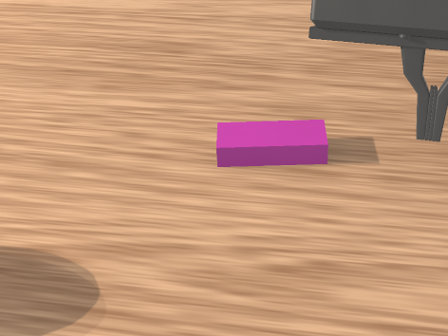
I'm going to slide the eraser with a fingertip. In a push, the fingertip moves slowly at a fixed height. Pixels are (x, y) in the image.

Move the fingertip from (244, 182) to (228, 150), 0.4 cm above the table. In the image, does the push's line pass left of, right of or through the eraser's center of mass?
Left of it

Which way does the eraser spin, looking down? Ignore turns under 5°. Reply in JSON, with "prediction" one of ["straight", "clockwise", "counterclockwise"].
{"prediction": "clockwise"}
